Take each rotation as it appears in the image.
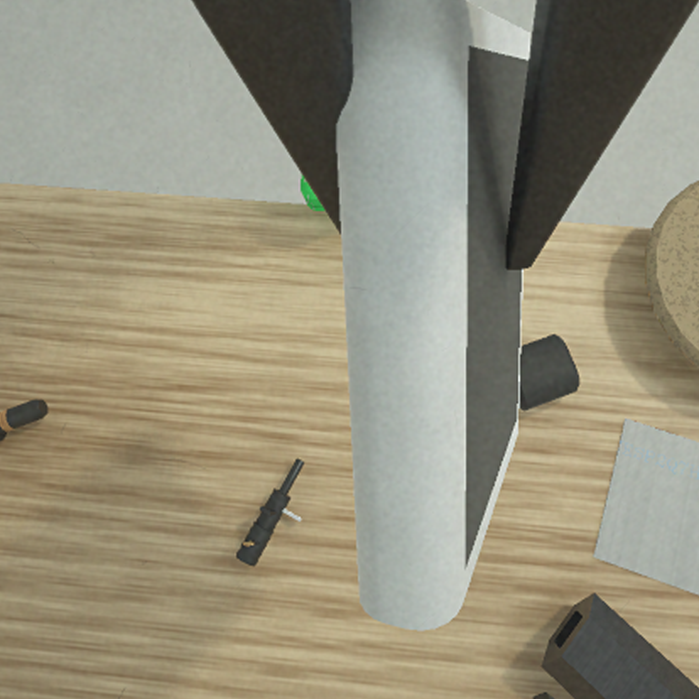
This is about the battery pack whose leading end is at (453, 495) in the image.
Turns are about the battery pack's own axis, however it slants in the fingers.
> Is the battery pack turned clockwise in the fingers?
Yes
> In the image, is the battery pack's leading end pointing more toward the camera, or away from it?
Away
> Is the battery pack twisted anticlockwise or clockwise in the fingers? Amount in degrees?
Clockwise, 16 deg
